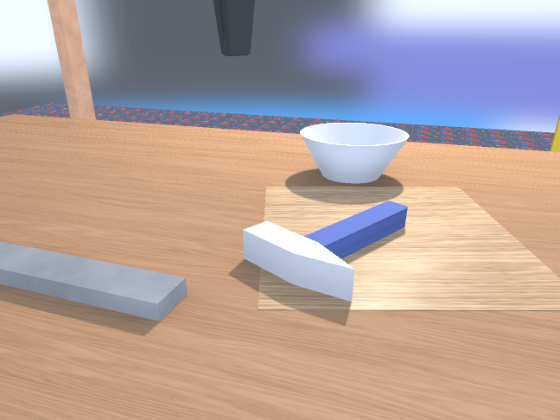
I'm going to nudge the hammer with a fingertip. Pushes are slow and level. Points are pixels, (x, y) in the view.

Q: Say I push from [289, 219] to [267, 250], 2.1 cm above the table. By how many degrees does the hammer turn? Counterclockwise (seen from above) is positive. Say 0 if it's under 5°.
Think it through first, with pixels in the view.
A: In the view, it goes mostly down.
The center of mass is at [296, 253]. Projected to the push's height, it's at [296, 246].
The push's line passes left of the center of mass.
Pushing down, left of the center of mass, turns it counterclockwise.
Answer: 37
